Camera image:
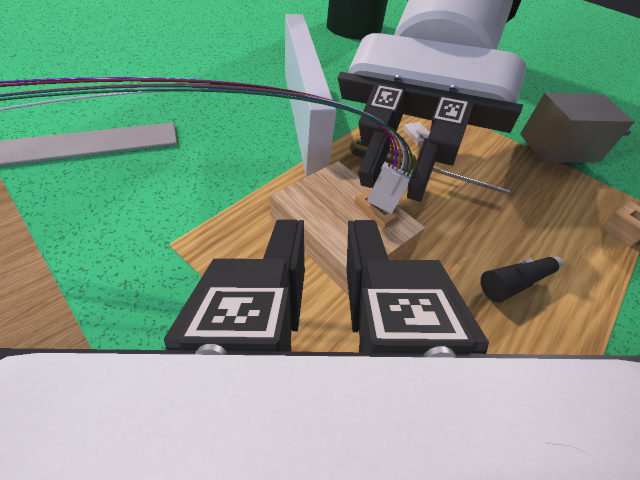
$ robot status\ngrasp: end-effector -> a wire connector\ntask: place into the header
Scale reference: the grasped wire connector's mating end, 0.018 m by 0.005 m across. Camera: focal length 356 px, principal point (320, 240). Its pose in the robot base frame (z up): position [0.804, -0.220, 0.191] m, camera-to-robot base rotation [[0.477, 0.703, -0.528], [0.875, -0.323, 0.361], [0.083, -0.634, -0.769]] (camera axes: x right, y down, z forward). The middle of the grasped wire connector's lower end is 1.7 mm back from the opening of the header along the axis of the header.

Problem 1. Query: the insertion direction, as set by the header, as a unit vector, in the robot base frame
[0.00, 0.00, -1.00]
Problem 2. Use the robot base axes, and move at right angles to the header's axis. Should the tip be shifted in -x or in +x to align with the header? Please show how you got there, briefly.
Move right ≈ -1.5 mm, along [0.72, 0.69, 0.00]
Move away from the camera ≈ 1.6 mm, along [-0.69, 0.72, 0.00]
x: -1.5 × 0.72 + 1.6 × -0.69 = -2.2 mm
=> -x
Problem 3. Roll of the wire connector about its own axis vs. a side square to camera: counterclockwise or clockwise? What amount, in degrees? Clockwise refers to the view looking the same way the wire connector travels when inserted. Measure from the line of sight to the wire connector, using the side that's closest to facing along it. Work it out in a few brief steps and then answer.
Across its tip, its midline runs from (367, 199) to (392, 211)
Square to the camera, that would run from (367, 199) to (392, 212)
So it's rolled about 1° counterclockwise
=> 1° counterclockwise
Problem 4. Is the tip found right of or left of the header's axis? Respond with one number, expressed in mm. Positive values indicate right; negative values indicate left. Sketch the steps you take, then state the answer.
Tip at (379, 205), header at (377, 205)
Gap along the axis ≈ 1.7 mm
Pushed straight in, it lands at (379, 207)
Its miss has a component of 2.3 px right
Scale that way ≈ 1.54 px/mm
Offset = 2.3 / 1.54 = 1.5 mm
=> 1.5
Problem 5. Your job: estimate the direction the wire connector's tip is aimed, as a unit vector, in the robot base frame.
[-0.04, -0.19, -0.98]
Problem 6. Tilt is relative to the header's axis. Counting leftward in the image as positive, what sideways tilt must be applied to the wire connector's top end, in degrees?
9°
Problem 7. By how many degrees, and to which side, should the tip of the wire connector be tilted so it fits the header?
9° to the right
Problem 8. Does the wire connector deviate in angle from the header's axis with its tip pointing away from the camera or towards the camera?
Towards
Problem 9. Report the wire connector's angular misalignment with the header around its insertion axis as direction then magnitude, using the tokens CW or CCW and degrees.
CCW 25
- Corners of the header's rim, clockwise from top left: (364, 199), (370, 195), (390, 211), (385, 215)
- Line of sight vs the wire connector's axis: 54°
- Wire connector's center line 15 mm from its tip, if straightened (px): (385, 188)
